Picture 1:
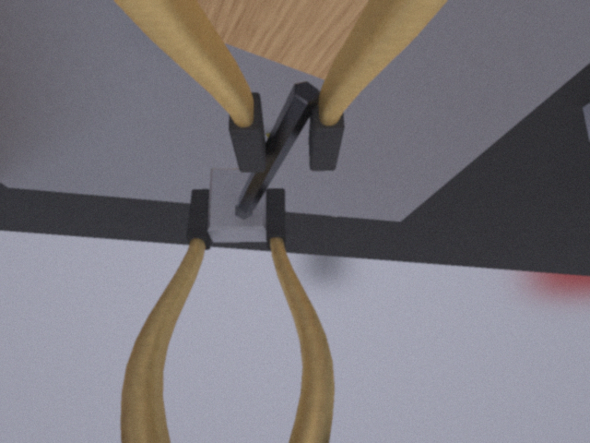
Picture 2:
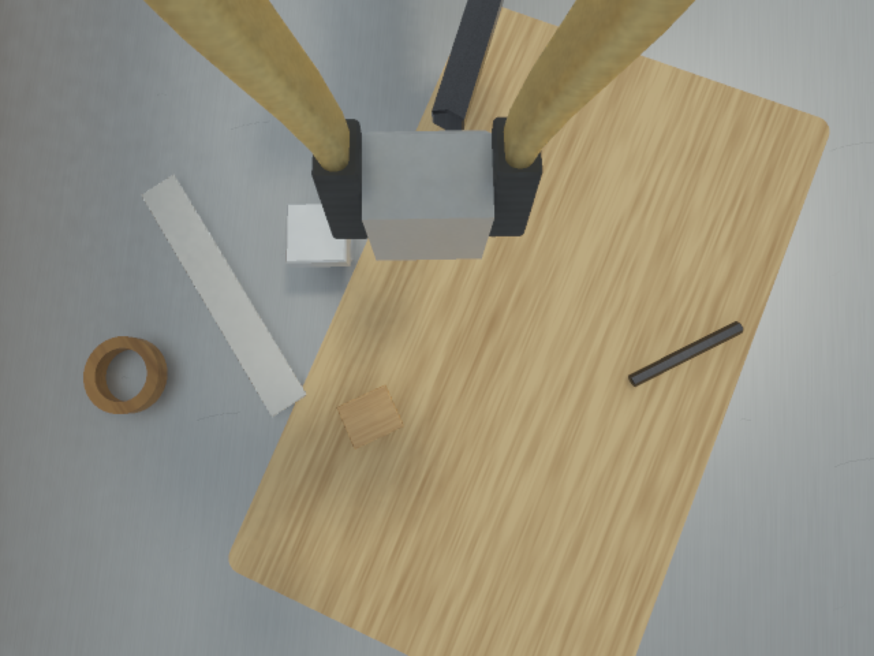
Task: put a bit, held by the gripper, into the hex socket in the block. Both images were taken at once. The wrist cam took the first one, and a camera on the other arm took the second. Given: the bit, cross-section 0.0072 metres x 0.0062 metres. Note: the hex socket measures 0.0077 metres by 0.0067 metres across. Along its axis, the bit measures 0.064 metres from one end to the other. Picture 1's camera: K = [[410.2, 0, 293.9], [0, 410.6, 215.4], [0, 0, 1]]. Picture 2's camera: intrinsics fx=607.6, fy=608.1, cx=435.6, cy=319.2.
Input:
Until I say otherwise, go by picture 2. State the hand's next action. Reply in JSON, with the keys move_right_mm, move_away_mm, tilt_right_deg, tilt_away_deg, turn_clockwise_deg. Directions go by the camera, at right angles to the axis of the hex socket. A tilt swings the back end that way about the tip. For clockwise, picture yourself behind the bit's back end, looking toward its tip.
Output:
{"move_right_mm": -1.2, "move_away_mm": -0.4, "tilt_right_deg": -17, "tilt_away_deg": -4, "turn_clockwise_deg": -2}
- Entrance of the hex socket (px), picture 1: [243, 210]
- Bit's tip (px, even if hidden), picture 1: [246, 204]
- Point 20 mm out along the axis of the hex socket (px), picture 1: [238, 188]
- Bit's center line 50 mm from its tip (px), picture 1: [288, 125]
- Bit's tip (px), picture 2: [447, 122]
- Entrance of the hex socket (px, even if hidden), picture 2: [441, 147]
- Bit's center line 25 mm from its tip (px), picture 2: [483, 9]
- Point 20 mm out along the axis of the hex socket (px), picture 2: [439, 46]
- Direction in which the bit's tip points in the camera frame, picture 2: [-0.28, 0.94, -0.21]
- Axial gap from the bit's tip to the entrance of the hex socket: 5 mm
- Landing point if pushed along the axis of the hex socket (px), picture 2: [448, 148]
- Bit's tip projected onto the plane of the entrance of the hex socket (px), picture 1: [247, 209]
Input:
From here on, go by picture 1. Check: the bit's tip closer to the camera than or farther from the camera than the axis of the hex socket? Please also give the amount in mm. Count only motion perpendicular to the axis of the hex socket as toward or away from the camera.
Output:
0 mm
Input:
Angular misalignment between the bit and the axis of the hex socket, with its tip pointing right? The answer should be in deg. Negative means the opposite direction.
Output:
-18
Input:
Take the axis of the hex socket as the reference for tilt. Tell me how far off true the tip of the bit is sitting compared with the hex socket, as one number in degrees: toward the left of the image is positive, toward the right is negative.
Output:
18°
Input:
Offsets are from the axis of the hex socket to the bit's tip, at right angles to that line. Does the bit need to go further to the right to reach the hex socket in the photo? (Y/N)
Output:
N
